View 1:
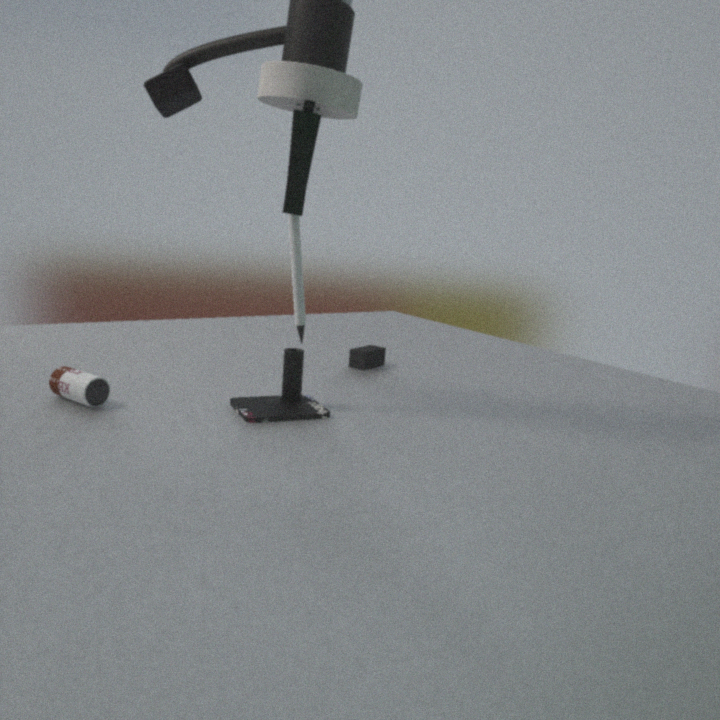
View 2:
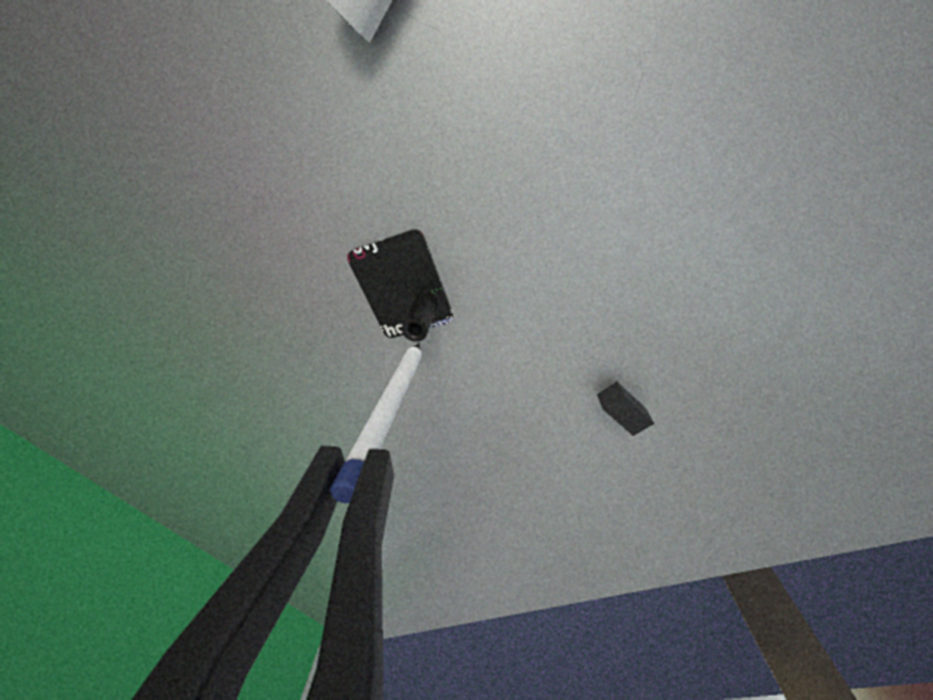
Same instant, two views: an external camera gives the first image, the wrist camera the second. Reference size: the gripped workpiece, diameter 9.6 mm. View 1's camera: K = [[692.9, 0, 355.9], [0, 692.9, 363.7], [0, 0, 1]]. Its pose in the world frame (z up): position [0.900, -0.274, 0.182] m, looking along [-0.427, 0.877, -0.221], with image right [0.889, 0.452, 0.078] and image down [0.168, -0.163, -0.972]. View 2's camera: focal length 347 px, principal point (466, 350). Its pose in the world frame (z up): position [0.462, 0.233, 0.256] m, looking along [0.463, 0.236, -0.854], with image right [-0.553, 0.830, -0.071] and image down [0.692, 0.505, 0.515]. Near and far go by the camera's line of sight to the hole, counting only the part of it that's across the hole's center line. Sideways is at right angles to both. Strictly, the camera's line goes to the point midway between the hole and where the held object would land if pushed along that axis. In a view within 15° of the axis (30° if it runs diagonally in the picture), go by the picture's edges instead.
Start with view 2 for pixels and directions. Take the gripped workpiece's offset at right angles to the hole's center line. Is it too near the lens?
No

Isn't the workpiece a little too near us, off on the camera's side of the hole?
No

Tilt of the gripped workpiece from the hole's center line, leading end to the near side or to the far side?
far side

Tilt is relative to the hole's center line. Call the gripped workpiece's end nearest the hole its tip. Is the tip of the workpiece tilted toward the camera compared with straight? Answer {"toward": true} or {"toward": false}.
{"toward": false}

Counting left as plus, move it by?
6 mm

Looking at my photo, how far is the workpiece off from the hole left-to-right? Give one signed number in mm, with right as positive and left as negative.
+6 mm

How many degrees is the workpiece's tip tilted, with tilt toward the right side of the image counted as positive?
3°

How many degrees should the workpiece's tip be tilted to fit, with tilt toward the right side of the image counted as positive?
-3°
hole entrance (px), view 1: (294, 350)
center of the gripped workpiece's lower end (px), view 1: (301, 343)
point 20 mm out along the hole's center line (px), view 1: (295, 328)
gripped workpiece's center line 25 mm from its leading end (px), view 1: (300, 316)
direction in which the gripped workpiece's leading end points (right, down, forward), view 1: [0.04, 0.97, 0.24]
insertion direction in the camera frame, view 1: [-0.08, 0.97, 0.22]
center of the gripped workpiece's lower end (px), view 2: (419, 343)
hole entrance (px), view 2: (414, 330)
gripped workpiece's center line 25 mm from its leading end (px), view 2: (411, 359)
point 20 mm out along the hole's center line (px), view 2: (408, 345)
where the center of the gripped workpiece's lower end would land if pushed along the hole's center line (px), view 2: (421, 339)
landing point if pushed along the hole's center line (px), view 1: (301, 349)
